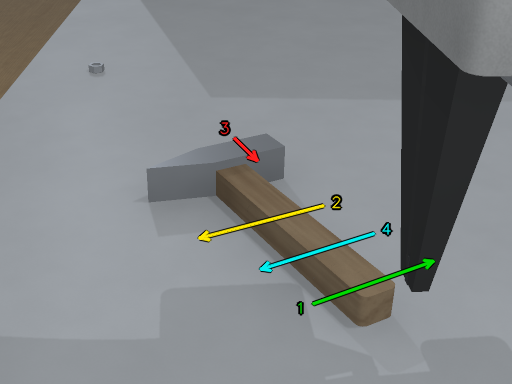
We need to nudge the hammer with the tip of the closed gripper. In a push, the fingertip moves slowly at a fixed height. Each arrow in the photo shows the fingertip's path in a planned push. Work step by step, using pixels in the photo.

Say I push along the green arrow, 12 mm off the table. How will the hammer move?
Center of mass: (232, 172)
Path: (313, 303) to (433, 261)
Looking along the push, its line passes 145 mm right of the center of mass.
Pushing on the right turns it counterclockwise.
Answer: It slides, and turns counterclockwise by about 25° (seen from above).
